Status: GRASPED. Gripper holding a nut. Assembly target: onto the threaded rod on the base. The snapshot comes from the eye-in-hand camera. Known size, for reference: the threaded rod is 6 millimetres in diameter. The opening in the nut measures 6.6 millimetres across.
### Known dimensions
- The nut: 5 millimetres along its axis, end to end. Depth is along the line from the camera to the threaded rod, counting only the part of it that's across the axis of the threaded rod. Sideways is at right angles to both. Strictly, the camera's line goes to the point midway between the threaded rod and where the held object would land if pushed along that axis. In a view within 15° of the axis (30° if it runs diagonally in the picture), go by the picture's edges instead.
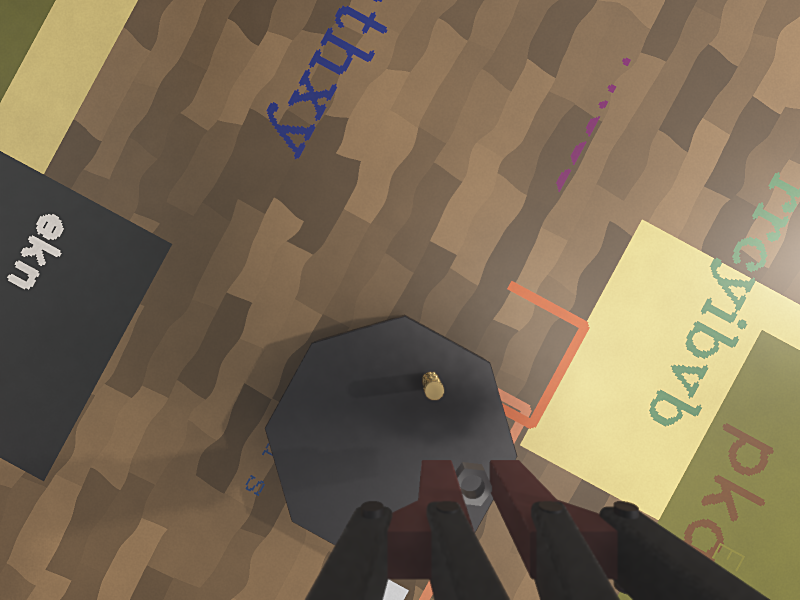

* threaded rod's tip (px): (434, 390)
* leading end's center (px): (469, 479)
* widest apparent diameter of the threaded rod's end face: 19 px
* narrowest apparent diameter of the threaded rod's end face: 19 px
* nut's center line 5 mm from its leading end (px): (472, 486)
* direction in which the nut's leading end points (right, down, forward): [0.00, 0.00, 1.00]
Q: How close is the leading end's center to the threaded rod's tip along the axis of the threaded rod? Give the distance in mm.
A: Hard to tell from nearly end-on: roughly 0 to 14 mm. A look from the side would help.
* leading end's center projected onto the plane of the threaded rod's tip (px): (465, 467)
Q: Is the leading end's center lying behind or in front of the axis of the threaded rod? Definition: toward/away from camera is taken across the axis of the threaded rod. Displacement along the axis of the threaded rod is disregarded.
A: behind
